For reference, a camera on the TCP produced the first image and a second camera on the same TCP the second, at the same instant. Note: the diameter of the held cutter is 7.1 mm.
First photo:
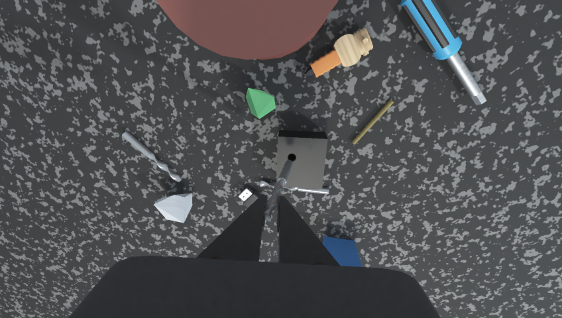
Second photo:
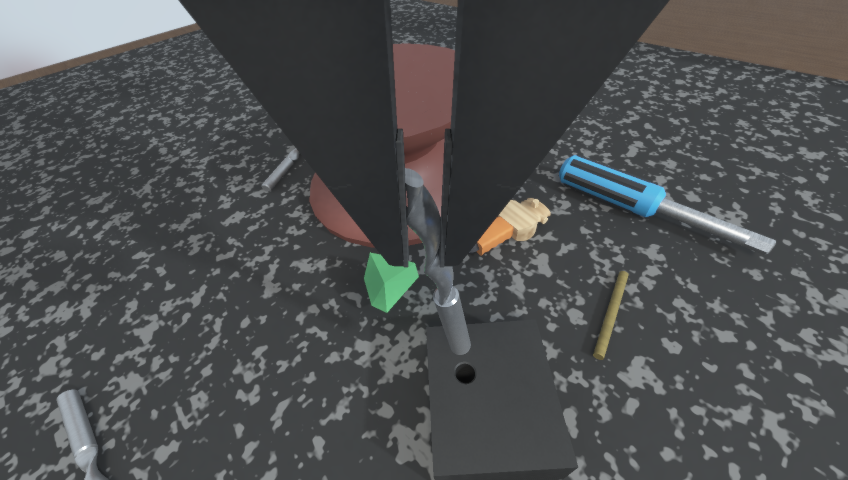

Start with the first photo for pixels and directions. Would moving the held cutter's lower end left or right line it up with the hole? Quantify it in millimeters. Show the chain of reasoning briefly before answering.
Leading end at [289, 163], hole at [291, 157]
Gap along the axis ≈ 18.2 mm
Pushed straight in, it lands at [290, 155]
Its miss has a component of 1.8 px left
Scale that way ≈ 1.08 px/mm
Offset = 1.8 / 1.08 = 1.7 mm
Final answer: 1.7 mm right
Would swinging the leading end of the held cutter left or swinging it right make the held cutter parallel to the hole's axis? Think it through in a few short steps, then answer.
Leading end at [289, 163]
50 mm back along its center line: [276, 194]
If it were straight, that would be at [286, 194]
The difference has a component of 9.7 px left
At about 1.51 px/mm, that's 9.7 / 1.51 = 6.4 mm
Its rear end leans asin(6.4 / 50) = 7° that way, so its leading end points right
Final answer: left
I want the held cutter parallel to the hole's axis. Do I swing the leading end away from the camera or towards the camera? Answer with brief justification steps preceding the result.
Leading end at [289, 163]
50 mm back along its center line: [276, 194]
If it were straight, that would be at [286, 194]
The difference has a component of 1.9 px away from the camera
At about 1.3 px/mm, that's 1.9 / 1.3 = 1.5 mm
Its rear end leans asin(1.5 / 50) = 2° that way, so its leading end points towards the camera
Final answer: away
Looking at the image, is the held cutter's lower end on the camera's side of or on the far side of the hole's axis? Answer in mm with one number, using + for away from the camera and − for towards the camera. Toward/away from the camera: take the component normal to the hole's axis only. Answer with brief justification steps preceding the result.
The first photo: leading end at [289, 163], hole at [291, 157]
The second photo: leading end at [460, 345], hole at [465, 372]
Let g be the gap along the axis, d the offset away from the first photo's camera, and s the offset to the right in the first photo
s ≈ -1.6 mm
In the first photo it looks 5.1 mm out along the axis: 0.39 g + 0.92 d + 0.01 s = 5.1
In the second photo it looks 8.4 mm out along the axis: 0.37 g - 0.92 d + 0.11 s = 8.4
Solving: g = 18.0 mm, d = -2.1 mm
Final answer: -2.1
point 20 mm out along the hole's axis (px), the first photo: [291, 166]
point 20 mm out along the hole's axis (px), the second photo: [466, 348]
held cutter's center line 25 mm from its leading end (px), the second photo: [449, 309]
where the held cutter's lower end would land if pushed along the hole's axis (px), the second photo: [460, 367]
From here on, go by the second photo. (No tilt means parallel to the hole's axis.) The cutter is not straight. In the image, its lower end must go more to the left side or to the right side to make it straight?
left
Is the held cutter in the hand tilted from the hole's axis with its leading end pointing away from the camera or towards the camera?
away
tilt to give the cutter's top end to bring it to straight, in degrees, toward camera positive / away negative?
-2°
